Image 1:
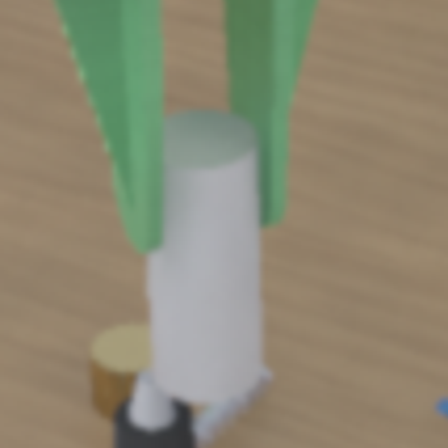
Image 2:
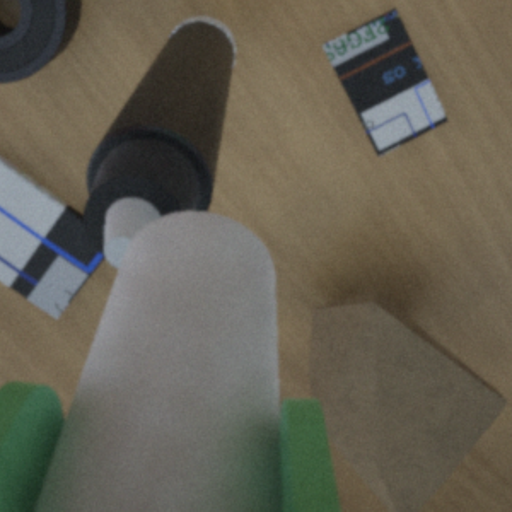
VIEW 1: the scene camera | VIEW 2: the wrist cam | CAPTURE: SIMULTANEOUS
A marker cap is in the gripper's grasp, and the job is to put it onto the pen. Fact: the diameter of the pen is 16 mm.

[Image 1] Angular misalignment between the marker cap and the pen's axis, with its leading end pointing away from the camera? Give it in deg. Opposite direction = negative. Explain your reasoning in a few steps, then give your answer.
Leading end at [207, 371]
30 mm back along its center line: [202, 227]
If it were straight, that would be at [202, 226]
The difference has a component of 1.6 px toward the camera
At about 3.12 px/mm, that's 1.6 / 3.12 = 0.5 mm
Its tail end leans asin(0.5 / 30) = 1° that way, so its leading end points away from the camera
So: 1

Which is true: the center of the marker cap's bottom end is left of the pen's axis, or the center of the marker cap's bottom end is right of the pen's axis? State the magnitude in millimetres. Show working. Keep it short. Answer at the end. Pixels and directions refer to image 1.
Leading end at [207, 371], pen at [151, 376]
Gap along the axis ≈ 0.3 mm
Pushed straight on, it lands at [207, 373]
Its miss has a component of 56.0 px right
Scale that way ≈ 5.67 px/mm
Offset = 56.0 / 5.67 = 9.9 mm
So: Right, 9.9 mm
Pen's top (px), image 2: [122, 253]
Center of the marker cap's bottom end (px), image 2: [198, 277]
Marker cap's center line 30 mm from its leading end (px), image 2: [170, 452]
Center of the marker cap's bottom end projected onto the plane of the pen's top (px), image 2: [198, 275]
